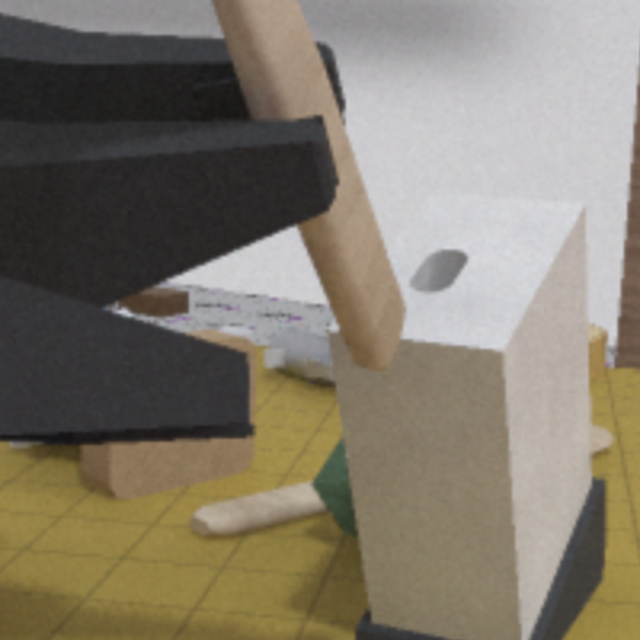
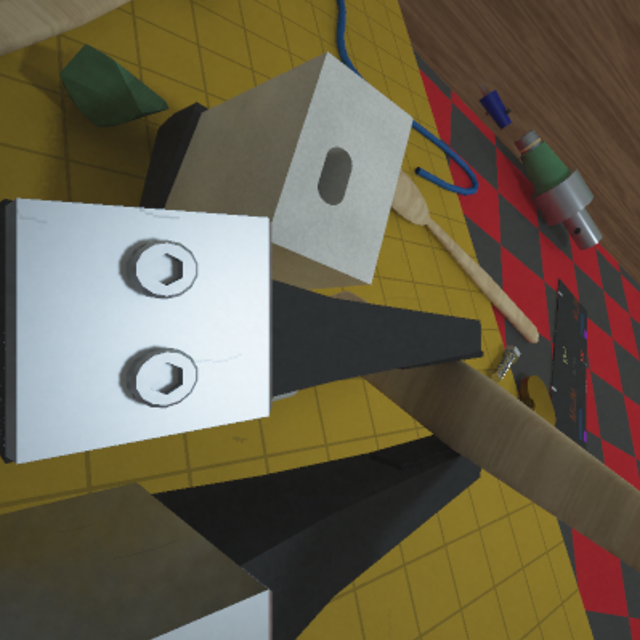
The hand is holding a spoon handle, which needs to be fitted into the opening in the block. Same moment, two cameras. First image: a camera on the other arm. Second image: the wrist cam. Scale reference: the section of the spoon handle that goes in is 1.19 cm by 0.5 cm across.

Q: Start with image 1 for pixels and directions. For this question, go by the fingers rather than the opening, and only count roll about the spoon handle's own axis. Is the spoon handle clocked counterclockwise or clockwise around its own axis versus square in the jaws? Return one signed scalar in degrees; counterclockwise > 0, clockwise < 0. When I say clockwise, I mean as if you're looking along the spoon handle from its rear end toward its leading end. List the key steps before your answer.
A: Across its leading end, its midline runs from (375, 348) to (396, 351)
Square in the fingers, that would run from (374, 351) to (396, 347)
So it's rolled about 22° clockwise
Answer: -22
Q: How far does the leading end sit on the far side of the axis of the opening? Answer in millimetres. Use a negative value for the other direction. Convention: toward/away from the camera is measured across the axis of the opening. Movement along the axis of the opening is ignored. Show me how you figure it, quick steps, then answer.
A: Image 1: leading end at (385, 349), opening at (439, 270)
Image 2: leading end at (326, 311), opening at (335, 175)
Let g be the gap along the axis, d the offset away from image 1's camera, and s the offset to the right in image 1
s ≈ -8.9 mm
In image 1 it looks -9.8 mm out along the axis: 0.88 g + 0.48 d + 0.01 s = -9.8
In image 2 it looks 25.7 mm across the axis (down is positive): -0.96 d + 0.29 s = 25.7
Solving: g = 5.0 mm, d = -29.5 mm
Answer: -29.5
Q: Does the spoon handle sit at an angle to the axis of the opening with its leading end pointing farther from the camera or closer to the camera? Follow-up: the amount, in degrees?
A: 20° farther
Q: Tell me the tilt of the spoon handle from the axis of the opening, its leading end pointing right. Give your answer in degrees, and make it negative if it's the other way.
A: 8
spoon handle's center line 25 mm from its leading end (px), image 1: (339, 226)
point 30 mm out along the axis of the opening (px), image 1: (421, 86)
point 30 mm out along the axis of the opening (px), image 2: (430, 150)
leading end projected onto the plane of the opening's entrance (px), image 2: (312, 311)
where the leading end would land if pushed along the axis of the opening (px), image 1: (389, 381)
